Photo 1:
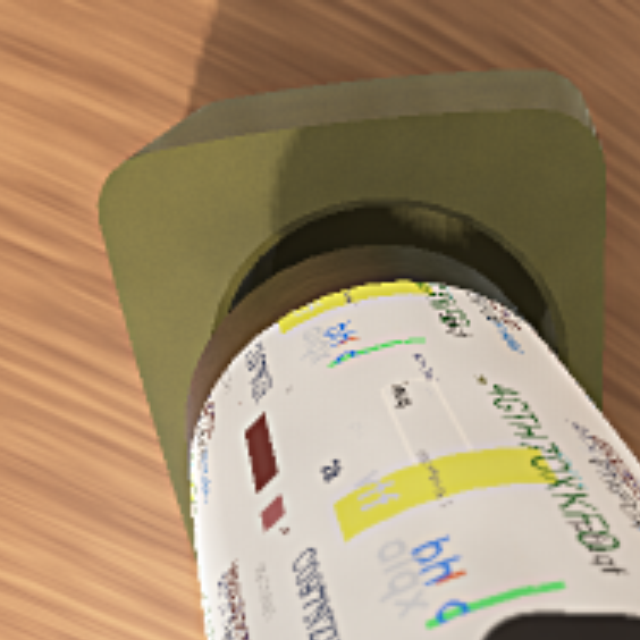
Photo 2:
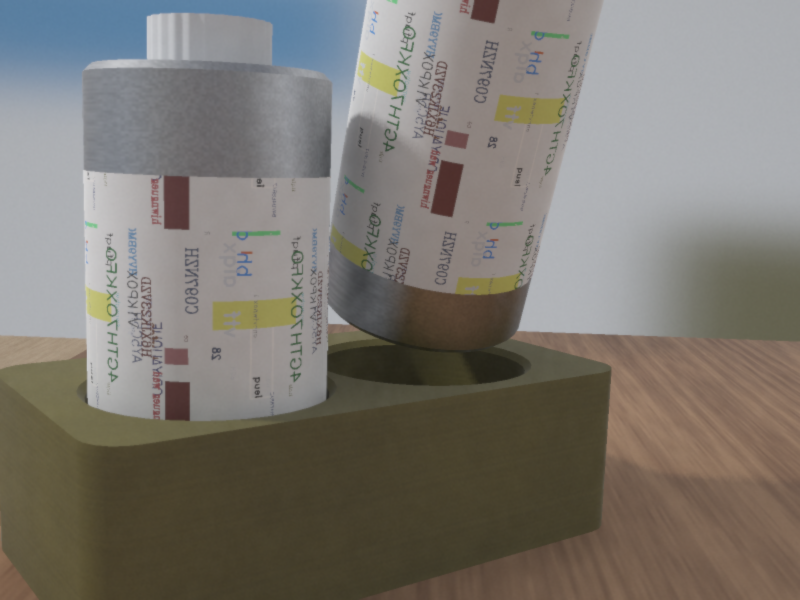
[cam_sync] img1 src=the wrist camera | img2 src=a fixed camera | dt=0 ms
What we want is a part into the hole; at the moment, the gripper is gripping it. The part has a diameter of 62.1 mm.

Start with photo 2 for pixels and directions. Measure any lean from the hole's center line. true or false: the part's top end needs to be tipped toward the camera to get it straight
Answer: false
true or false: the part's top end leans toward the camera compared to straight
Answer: true
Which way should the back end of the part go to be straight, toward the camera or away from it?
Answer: Away from the camera, by 15°.
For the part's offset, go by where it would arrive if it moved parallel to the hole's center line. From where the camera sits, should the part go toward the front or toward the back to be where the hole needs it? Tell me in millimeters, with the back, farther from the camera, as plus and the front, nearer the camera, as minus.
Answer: -1.7 mm
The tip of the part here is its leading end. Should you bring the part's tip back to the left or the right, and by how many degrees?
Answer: The right, 9°
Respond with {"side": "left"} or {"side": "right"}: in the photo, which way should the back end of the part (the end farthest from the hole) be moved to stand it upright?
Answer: {"side": "left"}
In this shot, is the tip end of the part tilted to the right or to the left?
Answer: It's tilted to the left.
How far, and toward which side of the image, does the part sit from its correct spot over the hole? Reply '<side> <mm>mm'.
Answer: left 1.1mm
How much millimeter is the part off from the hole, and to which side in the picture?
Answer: 1.1 mm to the left
